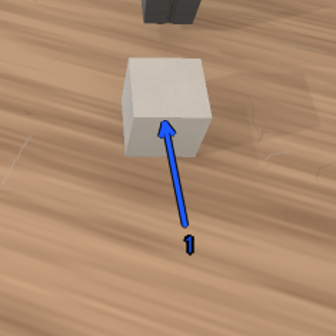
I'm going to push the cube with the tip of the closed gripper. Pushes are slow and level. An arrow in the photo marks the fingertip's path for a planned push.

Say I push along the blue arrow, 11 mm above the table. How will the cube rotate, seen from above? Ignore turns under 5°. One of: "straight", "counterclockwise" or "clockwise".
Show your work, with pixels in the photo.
The push goes from (185, 225) to (164, 123).
In the photo, it goes mostly up.
The center of mass is at (162, 108).
The push's line passes through the center of mass.
Pushing up, through the center of mass, slides it with almost no turn.
Answer: straight
